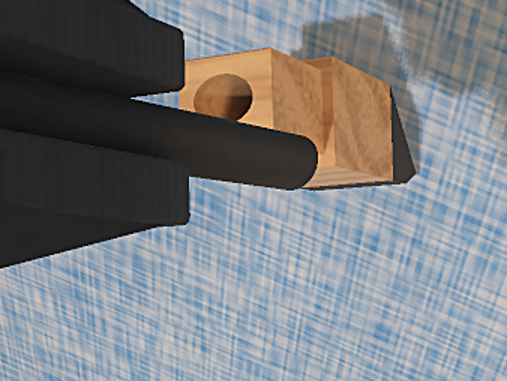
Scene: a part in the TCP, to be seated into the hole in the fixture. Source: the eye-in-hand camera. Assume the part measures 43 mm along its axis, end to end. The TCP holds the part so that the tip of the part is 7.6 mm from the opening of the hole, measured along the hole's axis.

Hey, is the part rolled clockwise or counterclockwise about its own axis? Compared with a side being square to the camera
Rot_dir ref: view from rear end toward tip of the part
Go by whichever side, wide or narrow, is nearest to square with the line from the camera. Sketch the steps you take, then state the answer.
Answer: Across its tip, its midline runs from (293, 136) to (293, 190)
Square to the camera, that would run from (297, 135) to (289, 189)
So it's rolled about 13° counterclockwise
Answer: counterclockwise
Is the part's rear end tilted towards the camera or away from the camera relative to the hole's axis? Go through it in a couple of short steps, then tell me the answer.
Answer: If it were straight, the part would be seen about 38° from end-on
It's seen about 55° from end-on
Its rear end leans 55 - 38 = 17° away from the camera, so its tip points towards the camera
Answer: away
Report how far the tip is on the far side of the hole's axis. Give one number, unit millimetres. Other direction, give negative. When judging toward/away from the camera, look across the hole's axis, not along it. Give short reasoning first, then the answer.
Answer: Tip at (293, 163), hole at (222, 99)
Gap along the axis ≈ 7.6 mm
Pushed straight in, it lands at (327, 170)
Its miss has a component of 118.5 px towards the camera
Scale that way ≈ 5.82 px/mm
Offset = 118.5 / 5.82 = 20.4 mm
Answer: -20.4
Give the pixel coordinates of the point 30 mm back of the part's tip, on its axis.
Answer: (22, 114)
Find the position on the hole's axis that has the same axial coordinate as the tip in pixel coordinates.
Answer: (182, 87)
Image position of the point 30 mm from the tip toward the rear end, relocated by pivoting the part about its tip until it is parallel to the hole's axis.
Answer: (81, 114)
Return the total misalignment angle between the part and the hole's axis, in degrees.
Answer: 18°
